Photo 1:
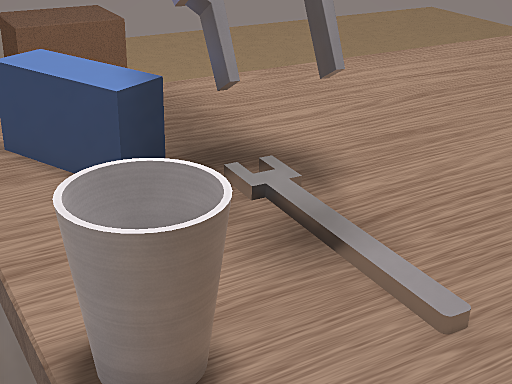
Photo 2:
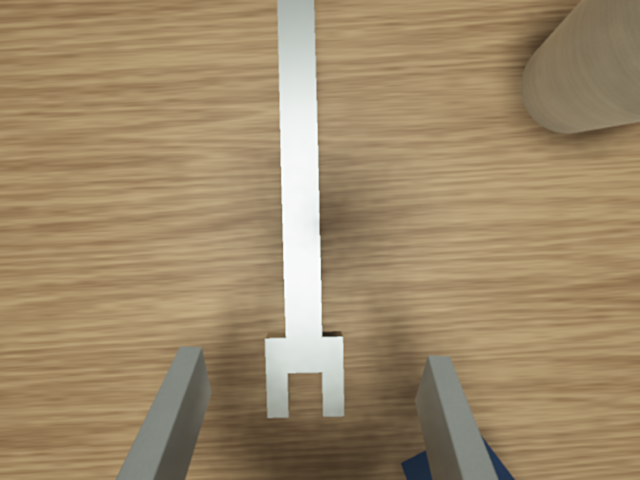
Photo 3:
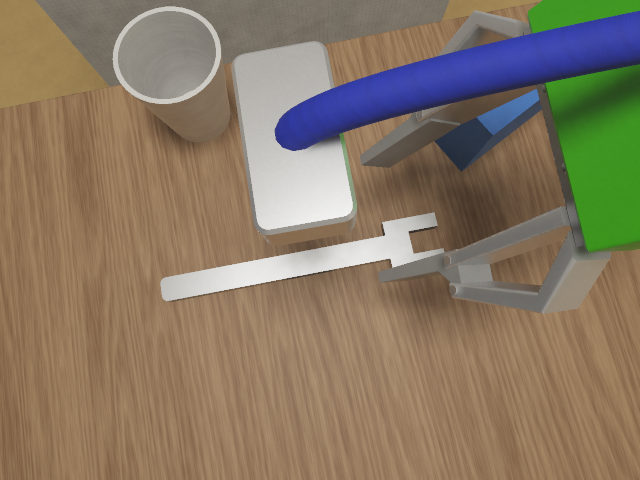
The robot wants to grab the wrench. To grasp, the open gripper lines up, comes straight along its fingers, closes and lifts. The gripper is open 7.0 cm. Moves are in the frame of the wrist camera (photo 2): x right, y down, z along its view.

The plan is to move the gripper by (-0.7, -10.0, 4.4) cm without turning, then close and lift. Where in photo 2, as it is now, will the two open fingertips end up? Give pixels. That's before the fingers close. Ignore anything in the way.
(222, 111) and (378, 117)

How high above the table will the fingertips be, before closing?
4.2 cm

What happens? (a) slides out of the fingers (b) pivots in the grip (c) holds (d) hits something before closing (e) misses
e

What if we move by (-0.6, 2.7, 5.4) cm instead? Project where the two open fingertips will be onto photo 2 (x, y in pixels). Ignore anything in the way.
(228, 386) and (376, 392)

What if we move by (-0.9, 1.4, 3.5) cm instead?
(211, 375) and (376, 381)

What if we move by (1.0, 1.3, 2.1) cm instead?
(250, 385) and (433, 391)

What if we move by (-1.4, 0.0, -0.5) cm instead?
(157, 377) and (381, 386)
